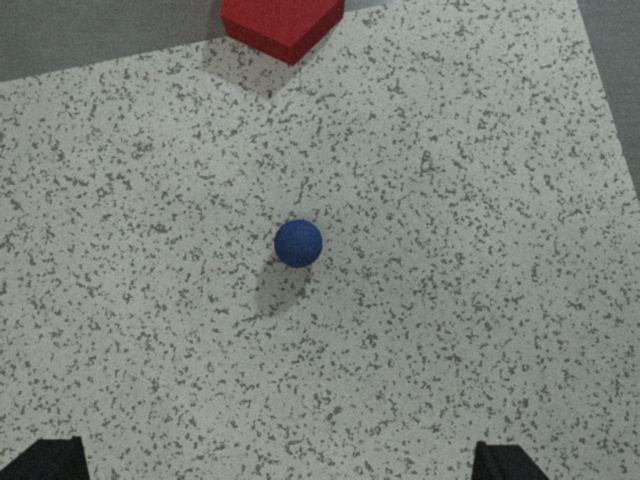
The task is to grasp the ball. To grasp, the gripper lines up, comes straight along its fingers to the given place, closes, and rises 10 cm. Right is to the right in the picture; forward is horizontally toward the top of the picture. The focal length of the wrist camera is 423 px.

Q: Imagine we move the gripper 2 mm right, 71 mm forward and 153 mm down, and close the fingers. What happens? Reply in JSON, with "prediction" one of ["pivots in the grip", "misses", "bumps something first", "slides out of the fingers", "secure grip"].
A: {"prediction": "secure grip"}

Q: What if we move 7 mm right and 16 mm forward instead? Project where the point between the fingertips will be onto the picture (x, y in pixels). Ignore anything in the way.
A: (307, 398)
